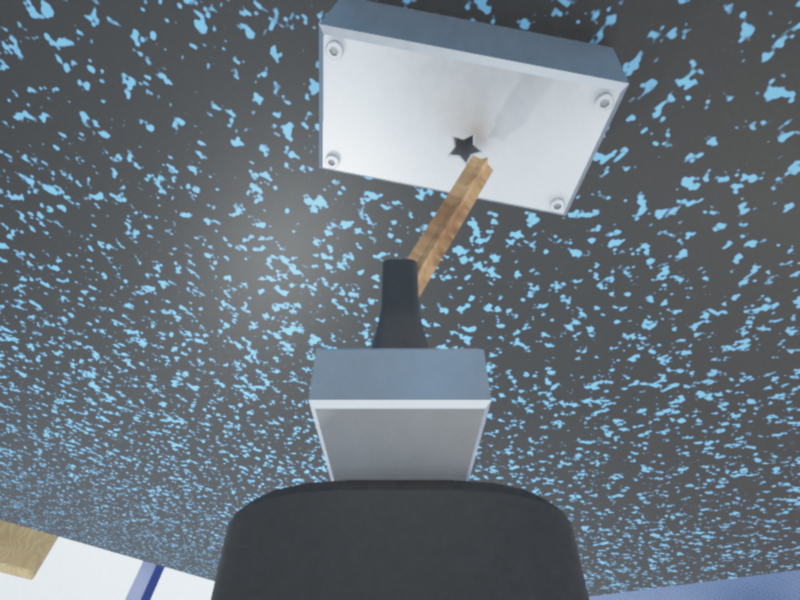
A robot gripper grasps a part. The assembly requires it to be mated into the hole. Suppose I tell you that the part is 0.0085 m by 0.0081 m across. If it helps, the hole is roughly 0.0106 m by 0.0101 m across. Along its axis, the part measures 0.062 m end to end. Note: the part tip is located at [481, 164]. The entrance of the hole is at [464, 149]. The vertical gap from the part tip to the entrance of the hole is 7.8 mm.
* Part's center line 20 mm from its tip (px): [456, 204]
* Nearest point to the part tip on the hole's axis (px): [463, 160]
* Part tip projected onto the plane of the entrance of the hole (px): [482, 152]

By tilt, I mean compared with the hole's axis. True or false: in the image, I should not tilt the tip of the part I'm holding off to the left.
False

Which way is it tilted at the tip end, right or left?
right

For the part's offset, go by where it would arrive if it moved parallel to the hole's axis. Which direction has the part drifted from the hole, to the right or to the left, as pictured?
It has drifted to the right.

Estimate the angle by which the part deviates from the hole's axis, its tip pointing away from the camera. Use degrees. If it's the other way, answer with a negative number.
-11

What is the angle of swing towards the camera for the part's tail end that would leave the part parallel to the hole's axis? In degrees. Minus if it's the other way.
11

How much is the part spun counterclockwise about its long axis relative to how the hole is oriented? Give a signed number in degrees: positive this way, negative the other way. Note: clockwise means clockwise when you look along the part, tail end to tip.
-2
